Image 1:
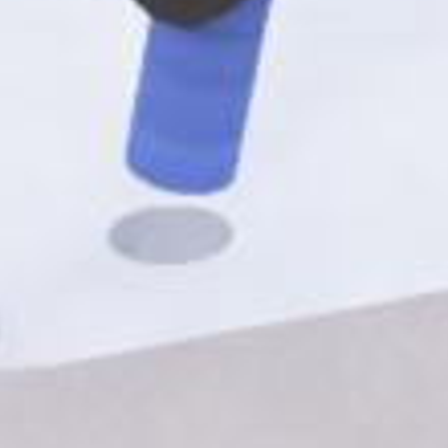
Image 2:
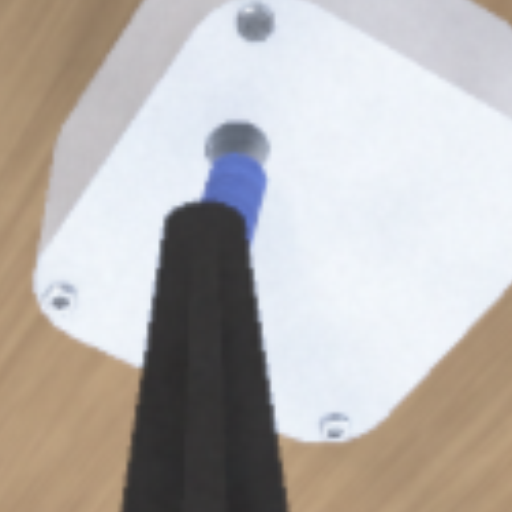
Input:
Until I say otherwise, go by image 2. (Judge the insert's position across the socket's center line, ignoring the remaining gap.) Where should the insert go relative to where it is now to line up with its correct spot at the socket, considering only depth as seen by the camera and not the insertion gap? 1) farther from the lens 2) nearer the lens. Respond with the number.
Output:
2
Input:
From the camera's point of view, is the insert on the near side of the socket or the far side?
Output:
The far side.
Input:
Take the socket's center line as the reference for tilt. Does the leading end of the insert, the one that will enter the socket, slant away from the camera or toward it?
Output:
toward
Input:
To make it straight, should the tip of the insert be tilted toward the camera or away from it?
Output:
The tip should be tilted 4° away from the camera.
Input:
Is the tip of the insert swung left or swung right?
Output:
It's swung right.
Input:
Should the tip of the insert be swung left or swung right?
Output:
It should be swung left.
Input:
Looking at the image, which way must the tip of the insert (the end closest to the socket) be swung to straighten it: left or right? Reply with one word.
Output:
left
